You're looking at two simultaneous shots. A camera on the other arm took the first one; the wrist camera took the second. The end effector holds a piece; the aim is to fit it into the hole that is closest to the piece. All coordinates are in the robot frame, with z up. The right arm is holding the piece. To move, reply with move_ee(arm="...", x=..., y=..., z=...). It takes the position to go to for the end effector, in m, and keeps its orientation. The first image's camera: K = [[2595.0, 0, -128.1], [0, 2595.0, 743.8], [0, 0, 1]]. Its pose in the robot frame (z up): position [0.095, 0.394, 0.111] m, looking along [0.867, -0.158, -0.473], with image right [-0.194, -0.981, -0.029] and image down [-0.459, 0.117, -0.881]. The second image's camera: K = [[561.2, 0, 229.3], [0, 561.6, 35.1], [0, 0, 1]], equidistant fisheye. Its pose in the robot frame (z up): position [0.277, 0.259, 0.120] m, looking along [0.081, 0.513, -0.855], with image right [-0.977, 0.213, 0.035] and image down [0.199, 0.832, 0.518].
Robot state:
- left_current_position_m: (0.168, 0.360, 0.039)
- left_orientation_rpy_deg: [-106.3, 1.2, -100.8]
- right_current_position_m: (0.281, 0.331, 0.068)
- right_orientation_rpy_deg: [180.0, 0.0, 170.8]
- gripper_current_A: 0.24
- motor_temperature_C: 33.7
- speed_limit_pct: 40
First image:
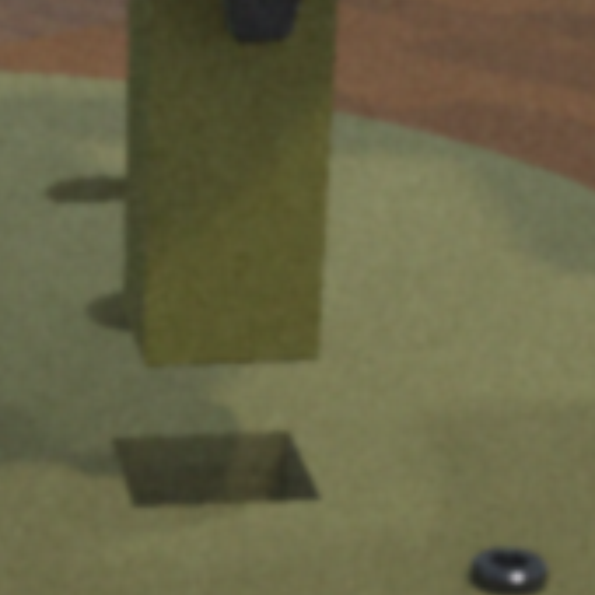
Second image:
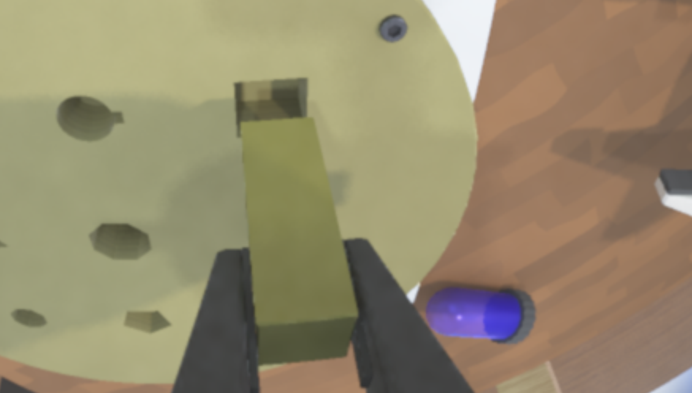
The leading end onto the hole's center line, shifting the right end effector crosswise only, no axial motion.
move_ee(arm="right", x=0.281, y=0.331, z=0.068)
